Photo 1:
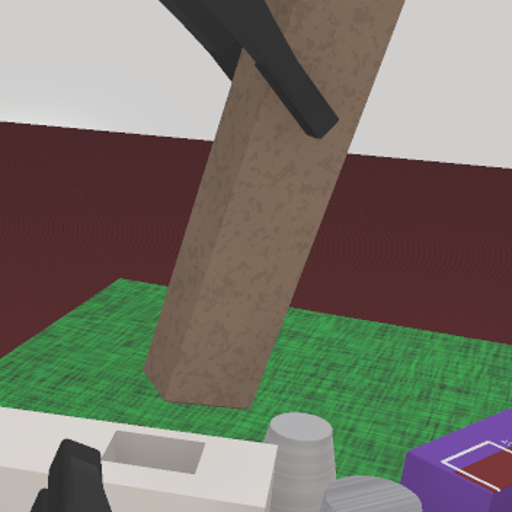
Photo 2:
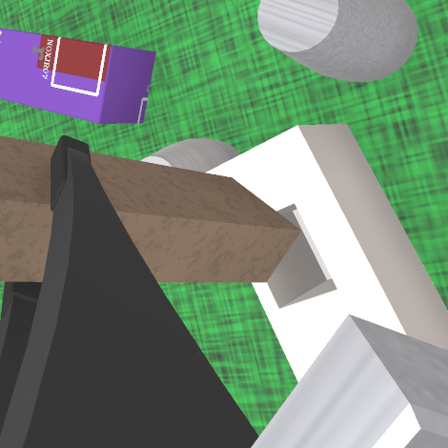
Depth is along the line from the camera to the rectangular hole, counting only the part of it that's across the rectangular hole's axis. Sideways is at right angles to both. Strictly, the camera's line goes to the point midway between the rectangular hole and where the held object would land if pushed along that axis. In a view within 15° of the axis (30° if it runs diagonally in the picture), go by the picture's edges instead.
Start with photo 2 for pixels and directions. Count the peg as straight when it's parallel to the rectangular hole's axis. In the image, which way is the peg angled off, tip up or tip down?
Tip down

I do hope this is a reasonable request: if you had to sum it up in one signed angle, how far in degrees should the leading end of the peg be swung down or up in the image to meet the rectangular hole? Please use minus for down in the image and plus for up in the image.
+13°

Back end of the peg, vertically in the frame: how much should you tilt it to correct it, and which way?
13°, down

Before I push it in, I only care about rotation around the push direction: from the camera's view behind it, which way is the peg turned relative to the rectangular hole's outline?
Counterclockwise

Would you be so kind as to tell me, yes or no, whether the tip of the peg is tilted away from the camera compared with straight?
No

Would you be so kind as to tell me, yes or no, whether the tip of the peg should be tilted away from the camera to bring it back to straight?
Yes

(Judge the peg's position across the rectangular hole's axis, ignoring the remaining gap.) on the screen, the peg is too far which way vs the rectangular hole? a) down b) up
b

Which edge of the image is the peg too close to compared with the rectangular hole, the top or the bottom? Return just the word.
top

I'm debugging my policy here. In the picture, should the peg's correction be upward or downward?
Downward
